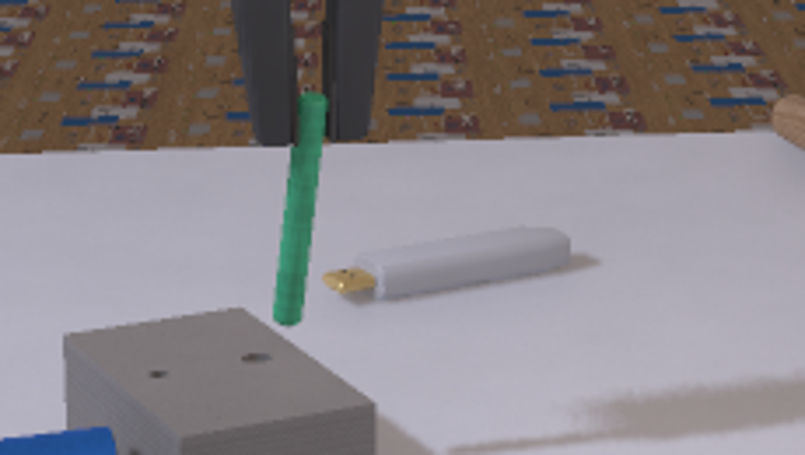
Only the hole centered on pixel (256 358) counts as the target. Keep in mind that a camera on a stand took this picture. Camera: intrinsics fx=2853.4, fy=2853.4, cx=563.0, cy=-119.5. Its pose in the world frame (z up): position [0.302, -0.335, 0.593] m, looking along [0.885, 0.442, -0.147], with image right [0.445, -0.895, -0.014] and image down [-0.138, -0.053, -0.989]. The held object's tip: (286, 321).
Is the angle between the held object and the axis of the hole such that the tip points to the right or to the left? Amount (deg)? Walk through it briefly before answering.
Tip at (286, 321)
30 mm back along its center line: (307, 137)
If it were straight, that would be at (281, 123)
The difference has a component of 26.1 px to the right
At about 6.87 px/mm, that's 26.1 / 6.87 = 3.8 mm
Its top leans asin(3.8 / 30) = 7° that way, so its tip points to the left
=> left, 7°

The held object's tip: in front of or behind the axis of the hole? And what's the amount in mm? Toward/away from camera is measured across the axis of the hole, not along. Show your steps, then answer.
Tip at (286, 321), hole at (256, 358)
Gap along the axis ≈ 6.9 mm
Pushed straight in, it lands at (288, 366)
Its miss has a component of 9.5 px toward the viewer
Scale that way ≈ 2.07 px/mm
Offset = 9.5 / 2.07 = 4.6 mm
=> in front, 4.6 mm

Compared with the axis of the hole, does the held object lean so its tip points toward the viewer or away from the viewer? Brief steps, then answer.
If it were straight, the held object would be seen about 73° from end-on
It's seen about 62° from end-on
Its top leans 73 - 62 = 11° toward the viewer, so its tip points away from the viewer
=> away

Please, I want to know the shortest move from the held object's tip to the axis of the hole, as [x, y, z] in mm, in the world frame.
[1.4, 6.4, 0.0]

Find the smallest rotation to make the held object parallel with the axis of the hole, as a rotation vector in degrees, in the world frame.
[-12, 5, 0]

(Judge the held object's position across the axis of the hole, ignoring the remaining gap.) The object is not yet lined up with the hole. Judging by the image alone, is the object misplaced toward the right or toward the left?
Toward the right

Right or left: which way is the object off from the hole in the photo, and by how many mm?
Right, 4.6 mm

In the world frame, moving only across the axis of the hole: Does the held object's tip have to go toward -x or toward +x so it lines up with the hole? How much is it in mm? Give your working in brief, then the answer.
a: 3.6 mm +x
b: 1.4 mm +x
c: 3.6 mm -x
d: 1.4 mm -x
Move to the right ≈ -4.6 mm, along [0.54, -0.84, 0.00]
Move away from the viewer ≈ 4.6 mm, along [0.84, 0.54, 0.00]
x: -4.6 × 0.54 + 4.6 × 0.84 = 1.4 mm
=> b
